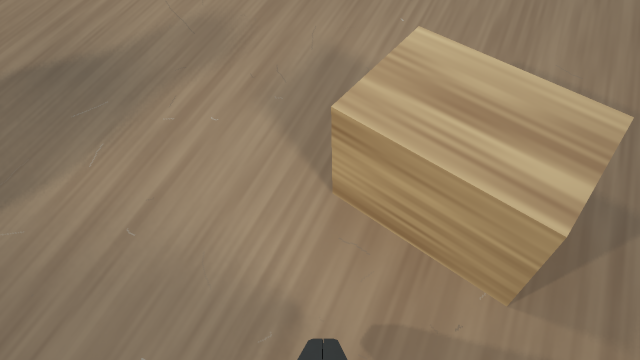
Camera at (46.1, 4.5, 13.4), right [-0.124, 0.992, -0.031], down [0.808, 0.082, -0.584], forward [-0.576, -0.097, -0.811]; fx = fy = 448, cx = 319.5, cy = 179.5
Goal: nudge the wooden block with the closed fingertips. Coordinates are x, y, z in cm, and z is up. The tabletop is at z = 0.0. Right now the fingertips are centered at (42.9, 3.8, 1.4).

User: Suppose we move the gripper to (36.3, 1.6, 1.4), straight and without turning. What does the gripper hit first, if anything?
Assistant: Nothing

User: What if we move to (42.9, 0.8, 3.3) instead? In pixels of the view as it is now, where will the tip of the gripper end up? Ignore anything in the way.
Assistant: (193, 305)
